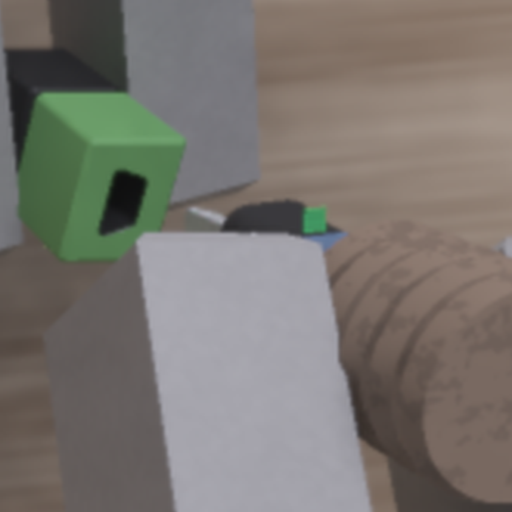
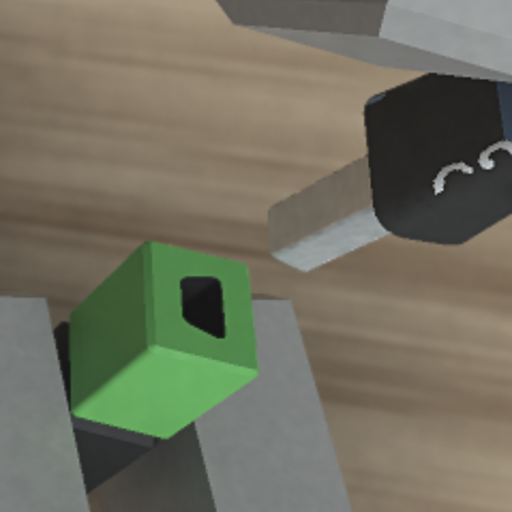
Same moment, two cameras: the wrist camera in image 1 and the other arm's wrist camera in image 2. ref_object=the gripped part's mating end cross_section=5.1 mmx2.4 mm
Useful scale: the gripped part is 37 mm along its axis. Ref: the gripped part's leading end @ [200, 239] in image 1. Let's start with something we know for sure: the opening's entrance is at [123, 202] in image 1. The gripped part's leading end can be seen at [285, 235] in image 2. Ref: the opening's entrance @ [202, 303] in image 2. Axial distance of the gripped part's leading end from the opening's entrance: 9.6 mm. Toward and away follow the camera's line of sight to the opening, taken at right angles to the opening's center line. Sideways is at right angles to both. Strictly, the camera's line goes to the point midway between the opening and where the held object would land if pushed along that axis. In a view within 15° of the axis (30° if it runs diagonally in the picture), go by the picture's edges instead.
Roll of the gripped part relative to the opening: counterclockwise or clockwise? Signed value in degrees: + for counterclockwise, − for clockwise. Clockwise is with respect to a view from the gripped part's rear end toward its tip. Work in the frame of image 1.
8.2

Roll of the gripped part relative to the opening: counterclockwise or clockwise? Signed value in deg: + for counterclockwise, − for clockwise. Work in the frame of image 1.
8.2

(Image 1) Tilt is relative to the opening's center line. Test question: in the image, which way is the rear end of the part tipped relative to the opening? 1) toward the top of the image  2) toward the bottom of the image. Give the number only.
1

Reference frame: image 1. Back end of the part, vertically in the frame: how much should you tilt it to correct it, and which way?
6.6°, down

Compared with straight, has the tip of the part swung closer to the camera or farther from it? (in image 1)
farther

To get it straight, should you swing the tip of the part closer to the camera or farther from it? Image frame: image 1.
closer

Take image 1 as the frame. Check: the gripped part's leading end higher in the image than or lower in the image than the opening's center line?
Higher
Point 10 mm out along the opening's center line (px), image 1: [185, 257]
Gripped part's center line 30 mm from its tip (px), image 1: [447, 359]
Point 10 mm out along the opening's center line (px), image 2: [303, 220]
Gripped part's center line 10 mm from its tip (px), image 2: [428, 162]
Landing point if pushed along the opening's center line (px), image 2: [190, 313]
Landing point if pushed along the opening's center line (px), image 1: [139, 188]
